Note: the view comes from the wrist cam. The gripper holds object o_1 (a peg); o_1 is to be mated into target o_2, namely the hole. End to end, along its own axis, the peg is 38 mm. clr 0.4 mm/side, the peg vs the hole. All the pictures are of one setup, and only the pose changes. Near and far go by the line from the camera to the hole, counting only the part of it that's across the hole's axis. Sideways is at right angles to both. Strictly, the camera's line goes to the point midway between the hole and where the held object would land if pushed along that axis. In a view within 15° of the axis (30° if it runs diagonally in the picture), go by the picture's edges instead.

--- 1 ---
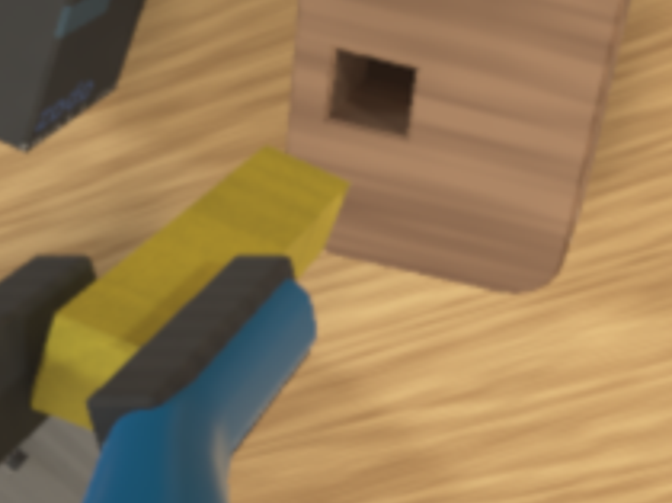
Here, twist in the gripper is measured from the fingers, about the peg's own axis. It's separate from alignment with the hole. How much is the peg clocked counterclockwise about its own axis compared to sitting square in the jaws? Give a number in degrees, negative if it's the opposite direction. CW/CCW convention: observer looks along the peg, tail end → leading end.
-28

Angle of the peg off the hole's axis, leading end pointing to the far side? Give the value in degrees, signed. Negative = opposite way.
3

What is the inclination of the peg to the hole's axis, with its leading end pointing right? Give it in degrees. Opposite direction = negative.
4

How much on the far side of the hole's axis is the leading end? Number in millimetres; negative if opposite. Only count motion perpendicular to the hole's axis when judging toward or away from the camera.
1.2

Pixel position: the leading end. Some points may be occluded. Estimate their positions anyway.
(296,197)

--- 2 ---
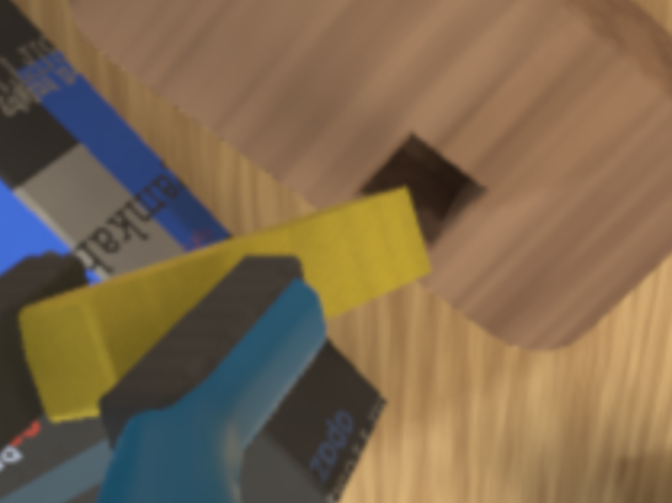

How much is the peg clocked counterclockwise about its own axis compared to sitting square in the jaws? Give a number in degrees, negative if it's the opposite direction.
16

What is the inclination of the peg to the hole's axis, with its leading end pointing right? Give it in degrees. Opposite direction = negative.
26

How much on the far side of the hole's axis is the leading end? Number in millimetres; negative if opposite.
2.3

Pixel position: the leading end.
(389,235)

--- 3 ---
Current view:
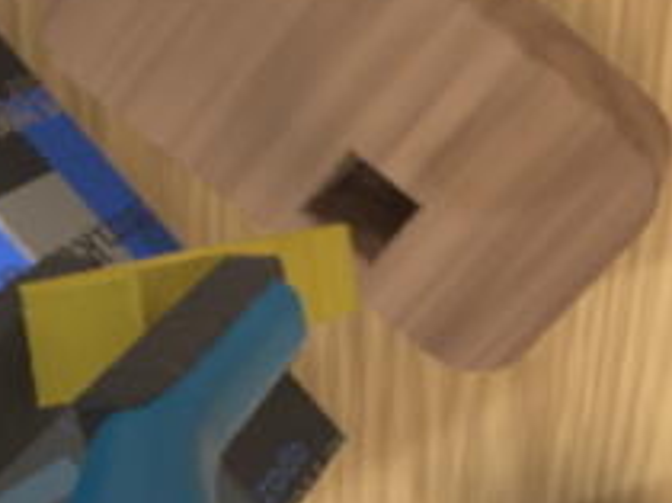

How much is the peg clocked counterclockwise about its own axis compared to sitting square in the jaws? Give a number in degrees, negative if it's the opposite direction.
8

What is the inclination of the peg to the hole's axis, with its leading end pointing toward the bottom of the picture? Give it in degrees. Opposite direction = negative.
13

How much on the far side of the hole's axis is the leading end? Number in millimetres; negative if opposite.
3.5

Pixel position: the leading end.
(313,270)

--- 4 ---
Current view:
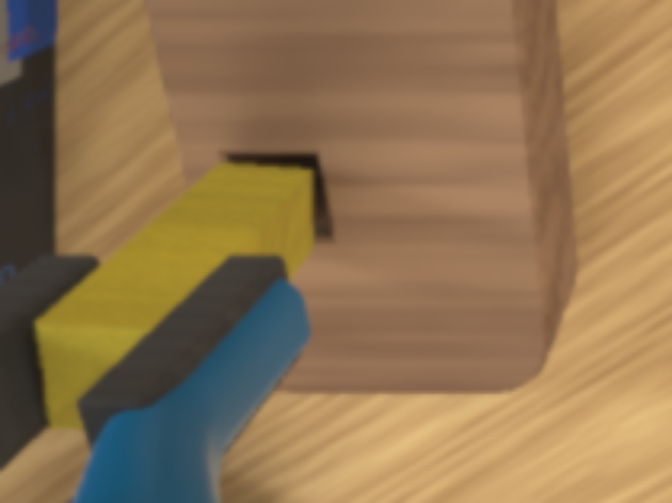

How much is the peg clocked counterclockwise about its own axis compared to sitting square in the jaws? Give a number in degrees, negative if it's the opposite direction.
-7

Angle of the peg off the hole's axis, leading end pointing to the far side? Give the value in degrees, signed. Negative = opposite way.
6

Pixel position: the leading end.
(268,205)

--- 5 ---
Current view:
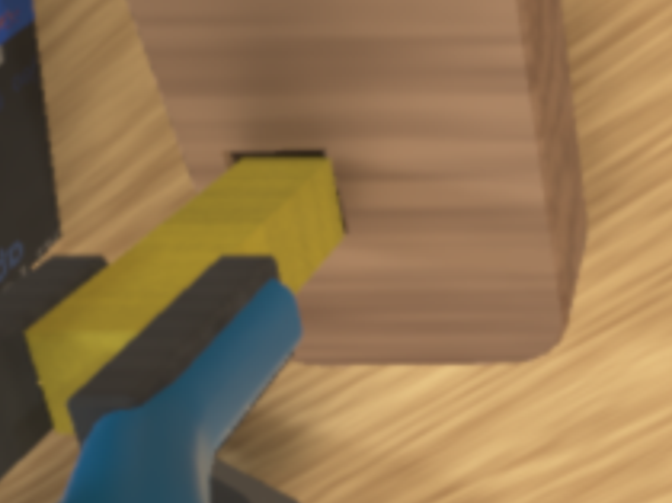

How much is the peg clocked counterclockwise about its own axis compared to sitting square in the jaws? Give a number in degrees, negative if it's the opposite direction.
0

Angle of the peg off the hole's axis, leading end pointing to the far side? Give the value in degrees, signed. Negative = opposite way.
8

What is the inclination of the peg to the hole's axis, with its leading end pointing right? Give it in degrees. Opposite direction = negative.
7

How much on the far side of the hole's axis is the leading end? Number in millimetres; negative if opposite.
-1.0

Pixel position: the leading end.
(296,197)
